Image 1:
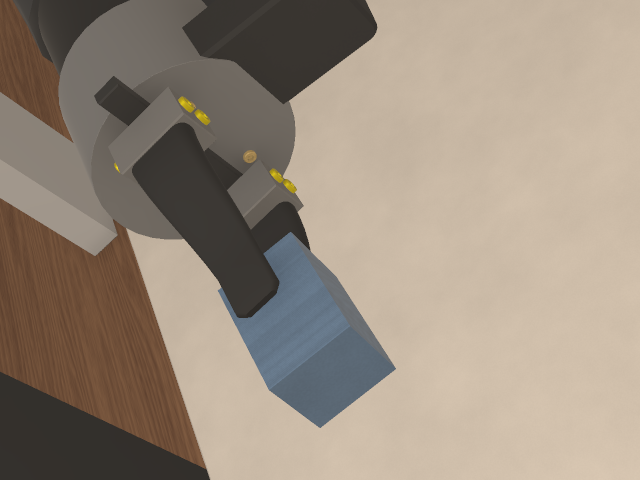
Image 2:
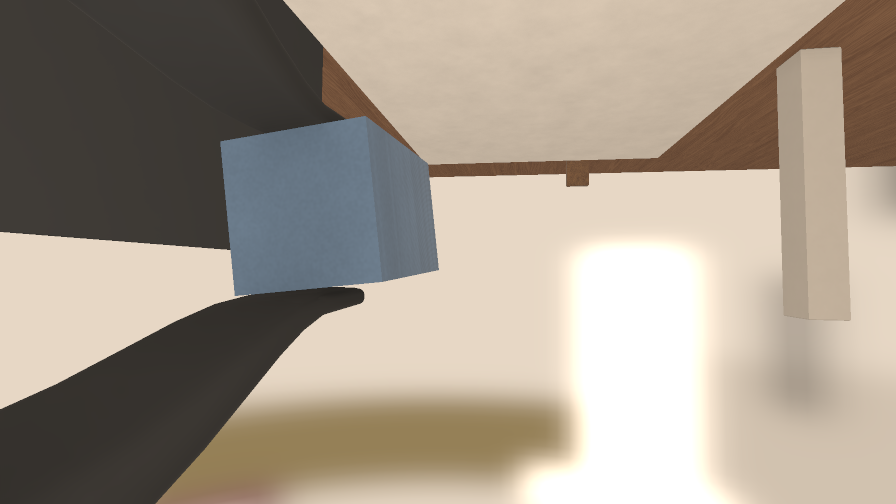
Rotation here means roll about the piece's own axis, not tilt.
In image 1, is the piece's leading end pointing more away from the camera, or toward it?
toward

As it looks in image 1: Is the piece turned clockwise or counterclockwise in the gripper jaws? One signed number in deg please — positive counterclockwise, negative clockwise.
-6

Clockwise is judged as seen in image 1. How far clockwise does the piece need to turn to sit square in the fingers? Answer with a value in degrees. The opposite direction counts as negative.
-6
